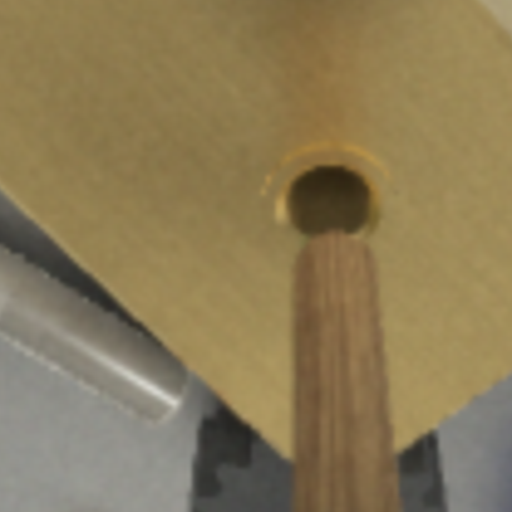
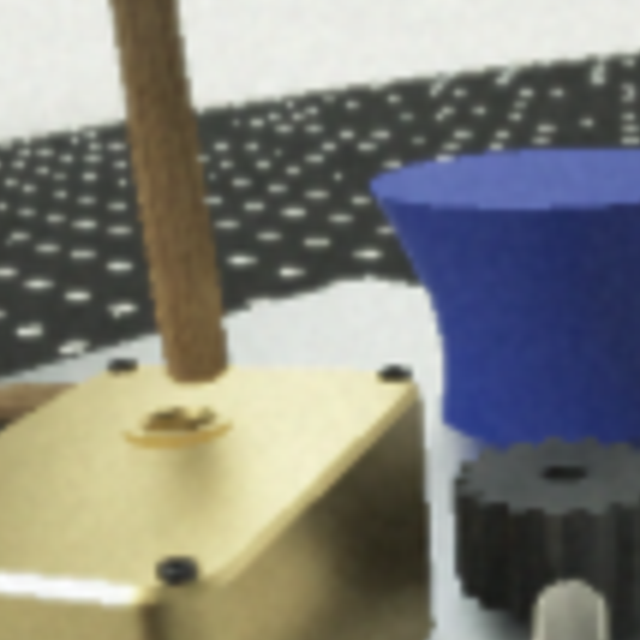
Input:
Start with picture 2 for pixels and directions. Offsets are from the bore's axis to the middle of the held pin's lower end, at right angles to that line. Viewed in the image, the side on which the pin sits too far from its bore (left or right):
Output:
Right

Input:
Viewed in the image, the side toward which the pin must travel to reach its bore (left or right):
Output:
Left

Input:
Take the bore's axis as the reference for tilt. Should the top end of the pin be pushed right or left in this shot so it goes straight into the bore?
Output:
Right.

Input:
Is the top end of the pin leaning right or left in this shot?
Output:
Left.

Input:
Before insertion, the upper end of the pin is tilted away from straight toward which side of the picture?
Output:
Left

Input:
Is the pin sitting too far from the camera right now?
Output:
Yes
